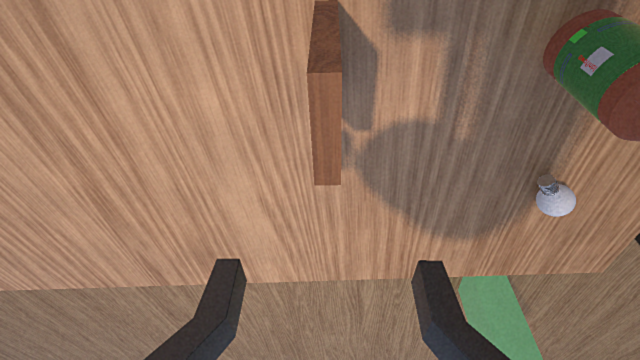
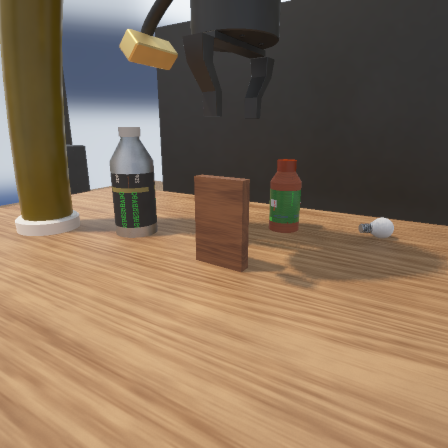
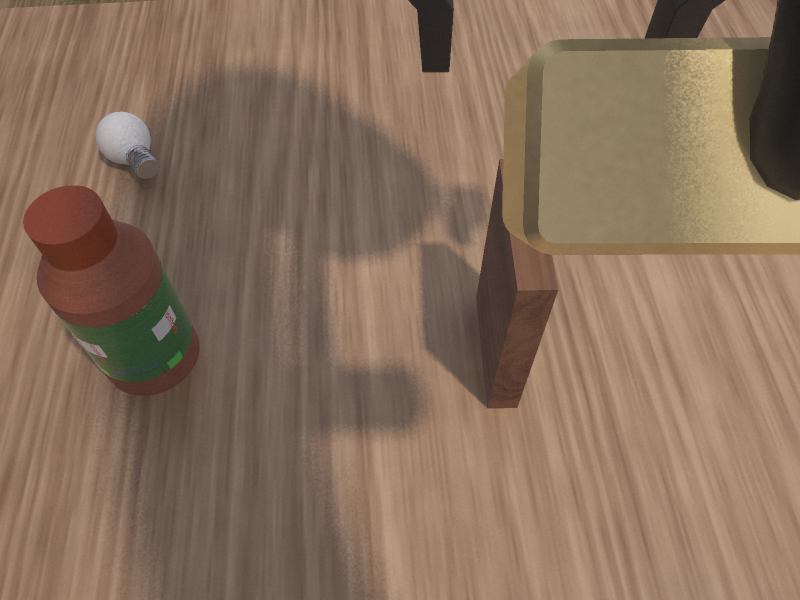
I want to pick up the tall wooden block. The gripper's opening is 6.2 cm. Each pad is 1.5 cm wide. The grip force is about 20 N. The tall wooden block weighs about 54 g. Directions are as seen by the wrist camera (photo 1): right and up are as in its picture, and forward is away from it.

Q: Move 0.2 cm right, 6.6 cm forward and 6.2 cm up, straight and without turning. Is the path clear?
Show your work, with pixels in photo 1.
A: Path of the gripper's tip: (328, 271) to (328, 128)
Height above the table: 16.1 cm to 7.1 cm
Nothing is in the way.
Answer: Yes.
